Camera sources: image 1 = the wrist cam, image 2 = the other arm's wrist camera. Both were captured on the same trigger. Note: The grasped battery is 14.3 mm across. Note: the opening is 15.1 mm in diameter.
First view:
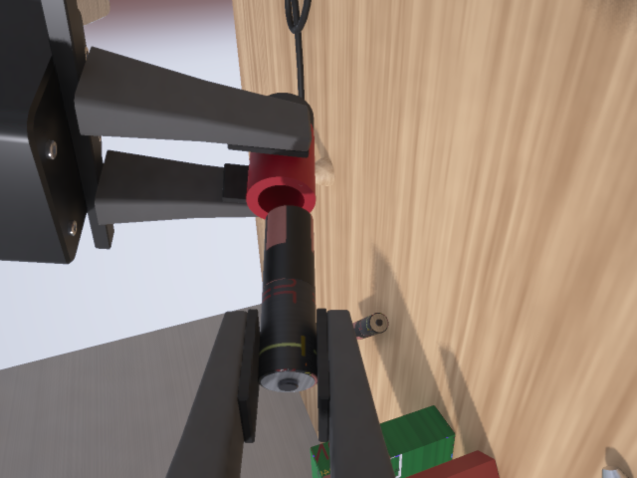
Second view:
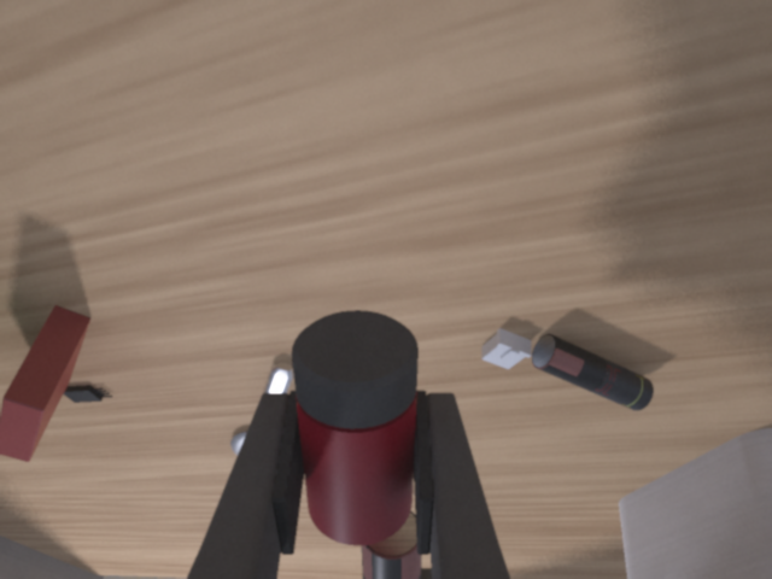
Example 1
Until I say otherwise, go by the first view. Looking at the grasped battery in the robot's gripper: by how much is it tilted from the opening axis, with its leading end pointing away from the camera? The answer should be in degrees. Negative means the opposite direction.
0

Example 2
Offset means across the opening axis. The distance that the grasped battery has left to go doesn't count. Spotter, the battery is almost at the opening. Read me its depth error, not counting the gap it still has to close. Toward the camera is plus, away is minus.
+7 mm

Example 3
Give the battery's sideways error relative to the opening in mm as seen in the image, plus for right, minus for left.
+3 mm

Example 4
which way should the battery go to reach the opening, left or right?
left
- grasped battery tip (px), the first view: [289, 220]
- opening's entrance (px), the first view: [281, 201]
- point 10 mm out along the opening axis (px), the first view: [280, 225]
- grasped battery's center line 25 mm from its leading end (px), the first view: [288, 292]
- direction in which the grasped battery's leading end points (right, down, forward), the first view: [-0.03, -0.79, 0.61]
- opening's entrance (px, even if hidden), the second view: [360, 498]
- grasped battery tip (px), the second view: [391, 530]
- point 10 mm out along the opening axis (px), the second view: [361, 527]
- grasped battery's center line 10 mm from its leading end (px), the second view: [391, 555]
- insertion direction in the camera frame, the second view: [0.00, -0.83, -0.55]
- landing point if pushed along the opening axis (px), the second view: [392, 492]
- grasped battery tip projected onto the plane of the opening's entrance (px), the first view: [290, 187]

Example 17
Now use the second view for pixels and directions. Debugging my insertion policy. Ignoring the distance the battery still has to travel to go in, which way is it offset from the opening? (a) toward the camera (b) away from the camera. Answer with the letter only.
b

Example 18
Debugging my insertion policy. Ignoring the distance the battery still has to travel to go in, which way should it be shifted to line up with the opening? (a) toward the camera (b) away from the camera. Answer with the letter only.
a
